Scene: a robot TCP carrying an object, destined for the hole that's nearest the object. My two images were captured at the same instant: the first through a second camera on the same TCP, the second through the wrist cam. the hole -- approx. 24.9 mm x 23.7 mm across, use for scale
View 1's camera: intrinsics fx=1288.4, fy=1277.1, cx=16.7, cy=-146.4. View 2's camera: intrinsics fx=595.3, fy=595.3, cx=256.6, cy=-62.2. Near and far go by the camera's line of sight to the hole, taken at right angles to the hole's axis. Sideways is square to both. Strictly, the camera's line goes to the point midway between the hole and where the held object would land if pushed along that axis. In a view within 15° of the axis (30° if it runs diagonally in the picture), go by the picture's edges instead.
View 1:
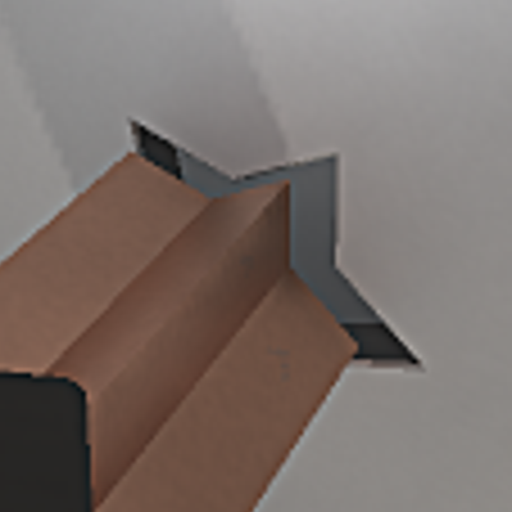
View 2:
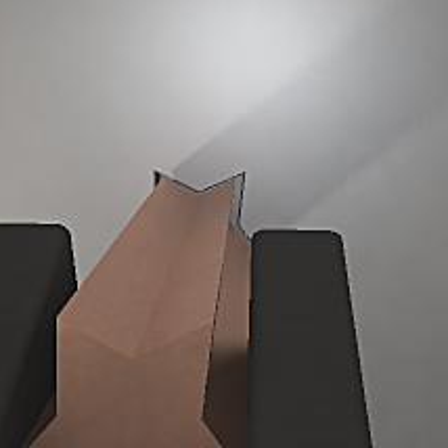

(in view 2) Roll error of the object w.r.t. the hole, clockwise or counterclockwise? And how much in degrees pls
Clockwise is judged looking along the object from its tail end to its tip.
0°
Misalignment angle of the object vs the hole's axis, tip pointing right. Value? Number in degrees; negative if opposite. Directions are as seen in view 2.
0
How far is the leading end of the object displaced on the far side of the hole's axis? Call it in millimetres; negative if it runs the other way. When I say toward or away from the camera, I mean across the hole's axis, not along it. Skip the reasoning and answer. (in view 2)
-1.3
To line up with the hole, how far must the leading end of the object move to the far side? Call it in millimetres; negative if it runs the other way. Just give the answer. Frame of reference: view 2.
1.3
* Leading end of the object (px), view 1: (219, 272)
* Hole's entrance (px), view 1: (242, 273)
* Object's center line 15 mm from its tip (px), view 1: (114, 393)
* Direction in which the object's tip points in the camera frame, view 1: [0.56, -0.25, 0.79]
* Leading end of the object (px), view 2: (196, 232)
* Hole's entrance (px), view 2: (196, 238)
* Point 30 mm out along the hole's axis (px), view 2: (173, 311)
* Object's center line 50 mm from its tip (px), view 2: (143, 395)
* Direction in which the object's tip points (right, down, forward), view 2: [-0.01, 0.20, 0.98]
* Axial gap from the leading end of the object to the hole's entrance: 1.1 mm
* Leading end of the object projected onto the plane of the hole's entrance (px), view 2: (197, 230)
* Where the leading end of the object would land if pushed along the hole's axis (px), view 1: (226, 264)
